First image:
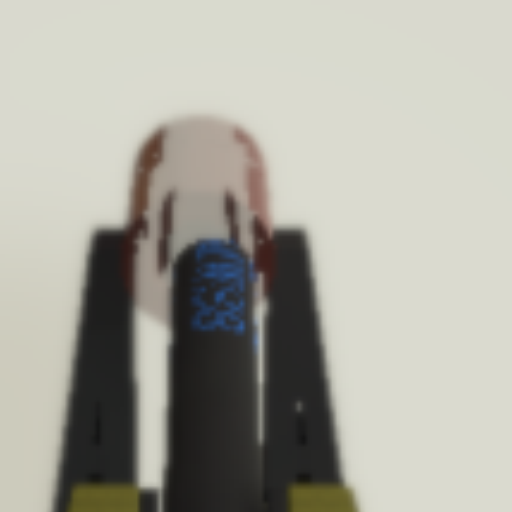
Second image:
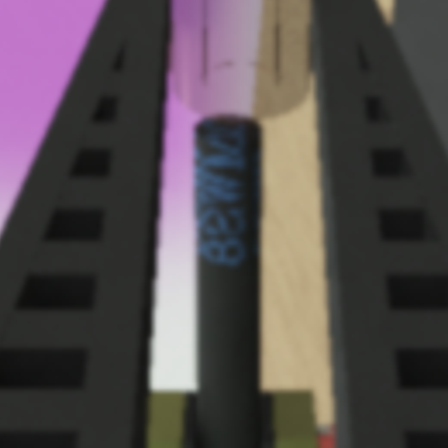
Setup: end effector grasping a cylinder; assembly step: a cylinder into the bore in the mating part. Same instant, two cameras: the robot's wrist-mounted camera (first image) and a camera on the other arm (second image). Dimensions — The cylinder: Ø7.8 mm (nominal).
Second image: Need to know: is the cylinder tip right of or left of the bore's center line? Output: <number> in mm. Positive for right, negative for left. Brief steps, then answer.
Leading end at [228, 128], bore at [241, 85]
Gap along the axis ≈ 6.5 mm
Pushed straight in, it lands at [227, 77]
Its miss has a component of 13.4 px left
Scale that way ≈ 9.22 px/mm
Offset = 13.4 / 9.22 = 1.5 mm
So: -1.5
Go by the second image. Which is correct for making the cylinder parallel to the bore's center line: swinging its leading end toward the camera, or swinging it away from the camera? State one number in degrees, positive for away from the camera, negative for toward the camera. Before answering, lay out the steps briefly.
Leading end at [228, 128]
30 mm back along its center line: [228, 363]
If it were straight, that would be at [229, 340]
The difference has a component of 25.2 px toward the camera
At about 5.69 px/mm, that's 25.2 / 5.69 = 4.4 mm
Its tail end leans asin(4.4 / 30) = 8° that way, so its leading end points away from the camera
So: -8
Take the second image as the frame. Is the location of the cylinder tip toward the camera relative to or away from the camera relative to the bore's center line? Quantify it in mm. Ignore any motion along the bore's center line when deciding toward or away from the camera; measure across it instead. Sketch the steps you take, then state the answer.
The second image: leading end at [228, 128], bore at [241, 85]
The first image: leading end at [213, 274], bore at [198, 264]
Let g be the gap along the axis, d the offset away from the second image's camera, and s the offset to the right in the second image
s ≈ -1.5 mm
In the second image it looks 4.7 mm out along the axis: 0.86 g - 0.51 d = 4.7
In the first image it looks 0.9 mm out along the axis: 0.39 g - 0.92 d + 0.02 s = 0.9
Solving: g = 6.5 mm, d = 1.7 mm
So: 1.7 mm away
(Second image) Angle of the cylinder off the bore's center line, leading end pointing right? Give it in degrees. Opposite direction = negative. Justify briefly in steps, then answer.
Leading end at [228, 128]
30 mm back along its center line: [228, 363]
If it were straight, that would be at [229, 340]
The difference has a component of 0.2 px left
At about 8.45 px/mm, that's 0.2 / 8.45 = 0.0 mm
Its tail end leans asin(0.0 / 30) = 0° that way
So: 0
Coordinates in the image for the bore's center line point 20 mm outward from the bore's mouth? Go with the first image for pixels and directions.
[196, 354]
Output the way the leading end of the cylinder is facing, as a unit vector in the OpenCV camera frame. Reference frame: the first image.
[0.00, -0.62, 0.79]
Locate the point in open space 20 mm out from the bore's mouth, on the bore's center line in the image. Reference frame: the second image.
[241, 236]
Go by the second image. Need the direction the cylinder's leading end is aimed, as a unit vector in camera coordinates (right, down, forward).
[0.00, -0.95, -0.31]
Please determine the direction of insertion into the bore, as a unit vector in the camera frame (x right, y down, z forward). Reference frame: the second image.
[0.00, -0.90, -0.44]
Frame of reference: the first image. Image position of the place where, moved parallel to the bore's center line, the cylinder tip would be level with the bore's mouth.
[213, 247]
